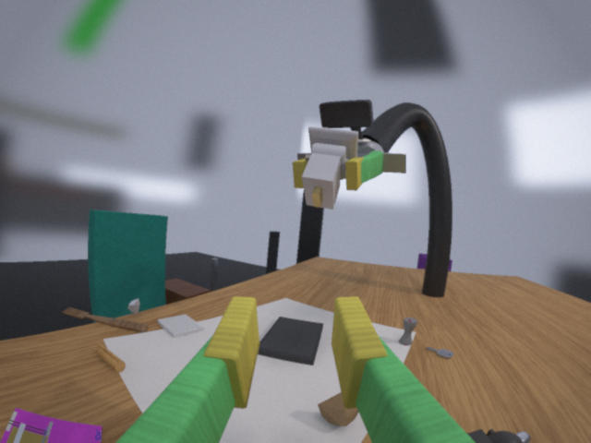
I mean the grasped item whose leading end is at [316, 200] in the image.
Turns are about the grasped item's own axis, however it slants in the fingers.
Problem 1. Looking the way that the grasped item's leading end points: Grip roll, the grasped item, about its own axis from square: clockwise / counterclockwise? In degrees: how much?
Counterclockwise, 10°
